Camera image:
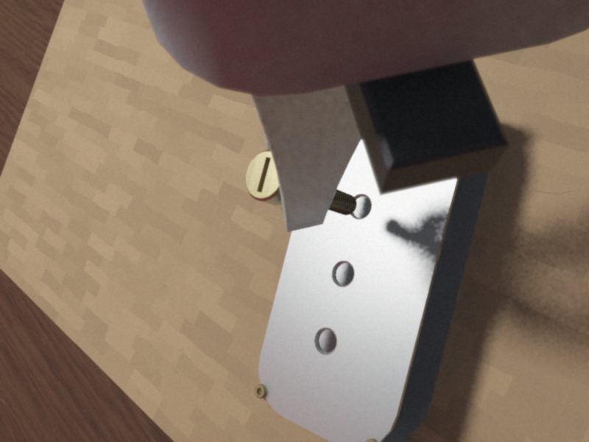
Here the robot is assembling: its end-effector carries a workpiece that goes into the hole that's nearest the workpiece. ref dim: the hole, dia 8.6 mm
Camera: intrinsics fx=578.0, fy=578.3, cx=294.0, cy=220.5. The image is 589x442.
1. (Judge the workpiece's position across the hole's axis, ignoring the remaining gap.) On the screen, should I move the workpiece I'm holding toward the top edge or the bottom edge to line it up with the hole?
top
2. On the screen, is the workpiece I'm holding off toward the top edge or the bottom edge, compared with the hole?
bottom
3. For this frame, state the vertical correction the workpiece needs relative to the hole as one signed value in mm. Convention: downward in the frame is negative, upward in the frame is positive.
+1.0 mm
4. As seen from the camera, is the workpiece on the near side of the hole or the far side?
near
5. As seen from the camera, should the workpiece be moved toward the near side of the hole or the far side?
far
